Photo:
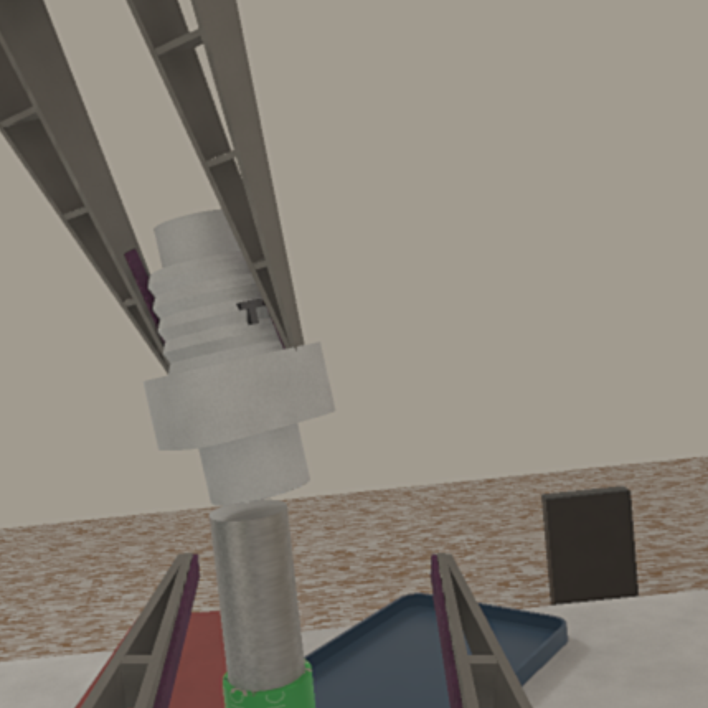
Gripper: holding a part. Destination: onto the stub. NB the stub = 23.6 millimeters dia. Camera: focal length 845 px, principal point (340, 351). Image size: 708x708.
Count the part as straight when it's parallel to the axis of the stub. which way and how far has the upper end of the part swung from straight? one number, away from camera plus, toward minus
+5°
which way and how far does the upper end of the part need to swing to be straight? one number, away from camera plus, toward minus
-5°
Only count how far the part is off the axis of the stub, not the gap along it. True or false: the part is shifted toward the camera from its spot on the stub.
True
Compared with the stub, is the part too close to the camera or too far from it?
Too close
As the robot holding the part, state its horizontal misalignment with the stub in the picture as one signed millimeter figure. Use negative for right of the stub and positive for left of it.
-4 mm
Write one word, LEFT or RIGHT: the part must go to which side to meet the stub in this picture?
LEFT
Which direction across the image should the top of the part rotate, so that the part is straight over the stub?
Right
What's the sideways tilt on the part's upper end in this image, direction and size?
Left, 6°
